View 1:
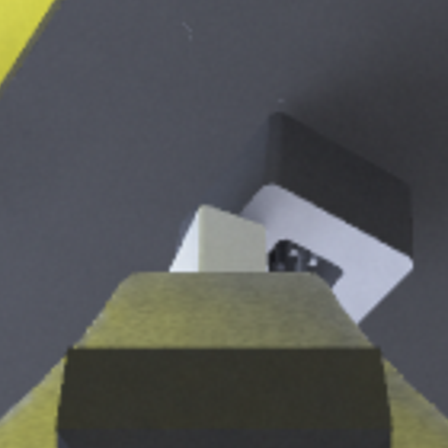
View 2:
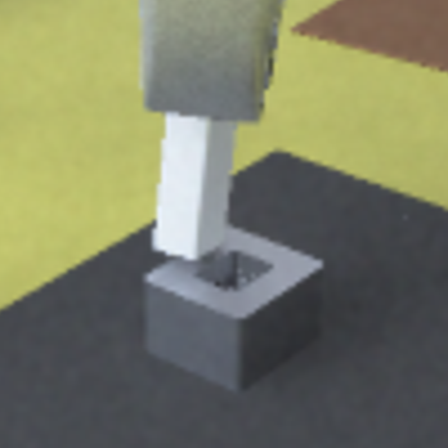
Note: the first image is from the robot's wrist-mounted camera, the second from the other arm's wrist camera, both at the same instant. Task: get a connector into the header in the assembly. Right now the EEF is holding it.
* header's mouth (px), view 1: (287, 283)
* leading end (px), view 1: (217, 250)
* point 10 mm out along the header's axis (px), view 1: (282, 349)
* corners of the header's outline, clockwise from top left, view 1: (282, 235), (347, 270), (292, 328), (229, 295)
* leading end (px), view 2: (189, 245)
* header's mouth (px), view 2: (234, 270)
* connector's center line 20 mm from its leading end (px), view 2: (201, 122)
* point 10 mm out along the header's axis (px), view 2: (234, 212)
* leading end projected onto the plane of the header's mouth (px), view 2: (189, 251)
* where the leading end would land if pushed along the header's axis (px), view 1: (218, 244)
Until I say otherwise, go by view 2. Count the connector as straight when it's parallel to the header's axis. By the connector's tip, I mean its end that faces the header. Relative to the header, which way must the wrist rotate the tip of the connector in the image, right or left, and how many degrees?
Right, 6 degrees
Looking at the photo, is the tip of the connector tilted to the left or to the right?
To the left.
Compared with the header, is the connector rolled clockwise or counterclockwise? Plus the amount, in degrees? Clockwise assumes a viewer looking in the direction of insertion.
counterclockwise, 10 degrees
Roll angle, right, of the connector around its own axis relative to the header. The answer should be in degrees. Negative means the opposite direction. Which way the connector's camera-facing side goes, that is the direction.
10
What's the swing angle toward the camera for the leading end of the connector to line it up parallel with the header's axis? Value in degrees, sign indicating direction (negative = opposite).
-8
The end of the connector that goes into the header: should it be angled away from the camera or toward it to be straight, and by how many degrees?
Away from the camera, 8°
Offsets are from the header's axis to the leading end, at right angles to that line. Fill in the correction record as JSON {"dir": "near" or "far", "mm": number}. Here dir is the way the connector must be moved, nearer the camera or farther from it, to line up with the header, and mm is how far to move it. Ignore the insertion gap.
{"dir": "near", "mm": 5.8}
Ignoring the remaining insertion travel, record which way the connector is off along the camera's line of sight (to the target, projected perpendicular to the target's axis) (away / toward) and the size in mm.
Away, 5.8 mm
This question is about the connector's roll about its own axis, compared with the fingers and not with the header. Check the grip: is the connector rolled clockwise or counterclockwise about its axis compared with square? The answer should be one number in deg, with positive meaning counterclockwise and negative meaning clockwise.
-22
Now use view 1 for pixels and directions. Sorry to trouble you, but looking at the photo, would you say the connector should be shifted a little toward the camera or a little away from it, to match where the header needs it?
away
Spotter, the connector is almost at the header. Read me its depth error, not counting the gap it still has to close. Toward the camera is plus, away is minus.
+4.4 mm
